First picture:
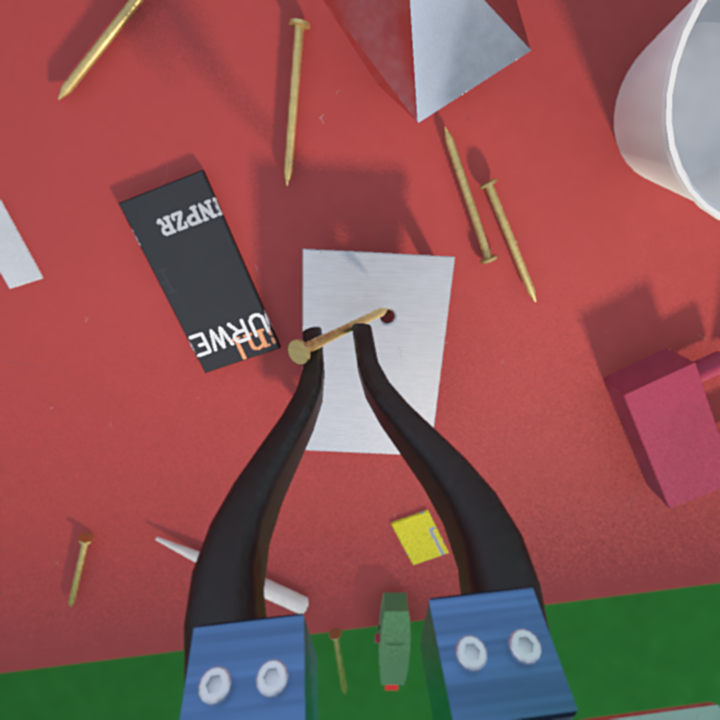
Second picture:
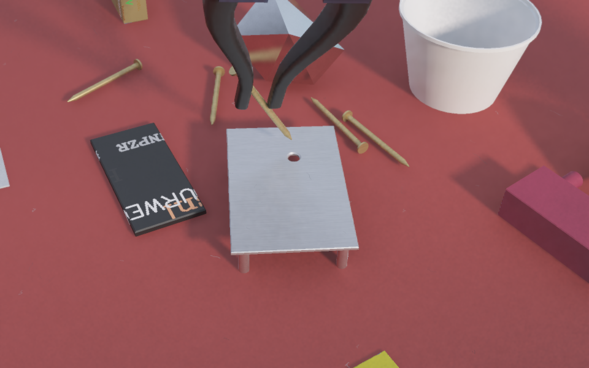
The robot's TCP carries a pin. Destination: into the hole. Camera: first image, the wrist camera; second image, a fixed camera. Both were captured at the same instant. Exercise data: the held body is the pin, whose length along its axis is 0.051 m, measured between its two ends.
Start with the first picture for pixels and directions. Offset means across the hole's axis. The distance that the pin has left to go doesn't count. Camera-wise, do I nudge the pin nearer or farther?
farther

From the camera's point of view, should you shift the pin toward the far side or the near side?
The far side

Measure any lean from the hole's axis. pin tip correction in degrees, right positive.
-31

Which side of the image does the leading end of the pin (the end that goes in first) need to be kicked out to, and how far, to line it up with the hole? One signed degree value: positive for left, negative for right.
31°
